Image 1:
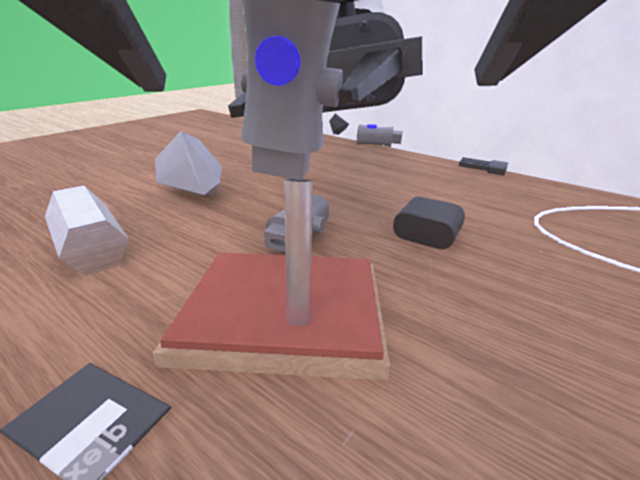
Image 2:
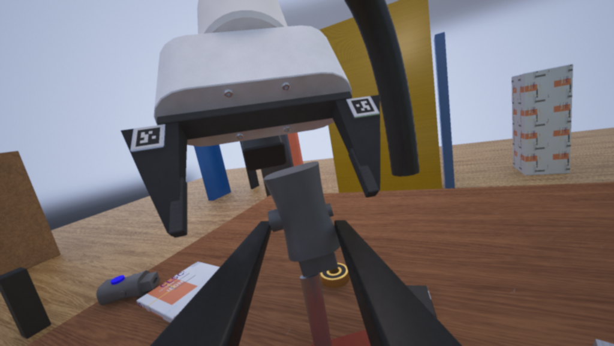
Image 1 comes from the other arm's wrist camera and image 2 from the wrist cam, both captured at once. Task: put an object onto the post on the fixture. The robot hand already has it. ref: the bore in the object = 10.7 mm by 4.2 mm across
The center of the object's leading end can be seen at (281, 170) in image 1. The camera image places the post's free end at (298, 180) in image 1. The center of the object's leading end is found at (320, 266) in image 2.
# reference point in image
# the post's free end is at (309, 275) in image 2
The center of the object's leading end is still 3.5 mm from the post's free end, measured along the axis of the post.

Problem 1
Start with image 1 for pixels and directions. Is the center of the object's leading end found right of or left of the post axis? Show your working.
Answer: Leading end at (281, 170), post at (298, 180)
Gap along the axis ≈ 3.5 mm
Pushed straight on, it lands at (281, 179)
Its miss has a component of 17.3 px left
Scale that way ≈ 2.75 px/mm
Offset = 17.3 / 2.75 = 6.3 mm
Answer: left

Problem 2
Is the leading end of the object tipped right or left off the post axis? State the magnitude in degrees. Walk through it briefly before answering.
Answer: Leading end at (281, 170)
50 mm back along its center line: (290, 8)
If it were straight, that would be at (278, 8)
The difference has a component of 12.9 px right
At about 3.38 px/mm, that's 12.9 / 3.38 = 3.8 mm
Its tail end leans asin(3.8 / 50) = 4° that way, so its leading end points left
Answer: 4° left

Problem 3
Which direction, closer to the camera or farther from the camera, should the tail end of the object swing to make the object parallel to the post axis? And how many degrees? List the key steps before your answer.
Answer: If it were straight, the object would be seen about 76° from end-on
It's seen about 68° from end-on
Its tail end leans 76 - 68 = 8° closer to the camera, so its leading end points farther from the camera
Answer: 8° farther

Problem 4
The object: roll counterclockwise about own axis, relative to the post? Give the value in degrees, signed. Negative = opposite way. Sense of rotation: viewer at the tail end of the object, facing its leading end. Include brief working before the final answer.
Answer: Across its leading end, its midline runs from (256, 165) to (305, 174)
Matched to the post, that would run from (255, 167) to (306, 173)
So it's rolled about 8° clockwise
Answer: -8
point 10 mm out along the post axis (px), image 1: (298, 152)
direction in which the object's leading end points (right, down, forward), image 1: [-0.11, 0.84, 0.53]
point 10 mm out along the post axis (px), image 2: (306, 258)
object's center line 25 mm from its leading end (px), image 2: (306, 222)
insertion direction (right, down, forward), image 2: [0.17, 0.94, 0.28]
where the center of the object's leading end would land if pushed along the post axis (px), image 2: (321, 272)
